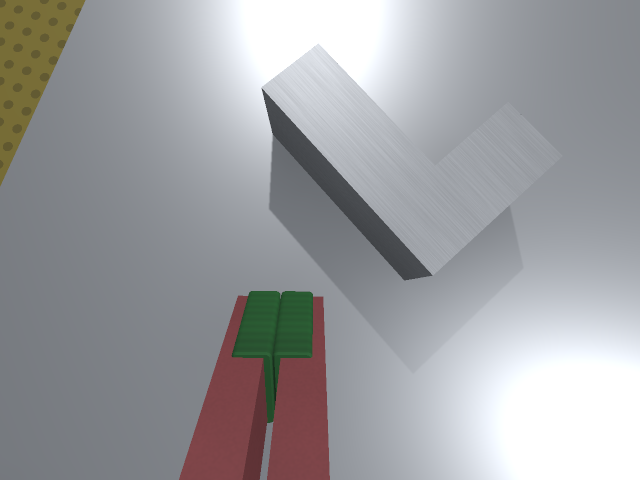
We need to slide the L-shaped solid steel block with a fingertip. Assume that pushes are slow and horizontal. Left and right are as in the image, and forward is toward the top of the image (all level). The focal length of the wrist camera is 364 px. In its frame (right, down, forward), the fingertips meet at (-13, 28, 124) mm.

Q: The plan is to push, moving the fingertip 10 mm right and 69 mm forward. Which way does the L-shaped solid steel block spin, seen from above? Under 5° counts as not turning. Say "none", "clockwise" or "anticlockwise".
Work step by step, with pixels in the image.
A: The push goes from (282, 323) to (312, 130).
In the image, it goes mostly up.
The center of mass is at (397, 173).
The push's line passes left of the center of mass.
Pushing up, left of the center of mass, turns it clockwise.
Answer: clockwise
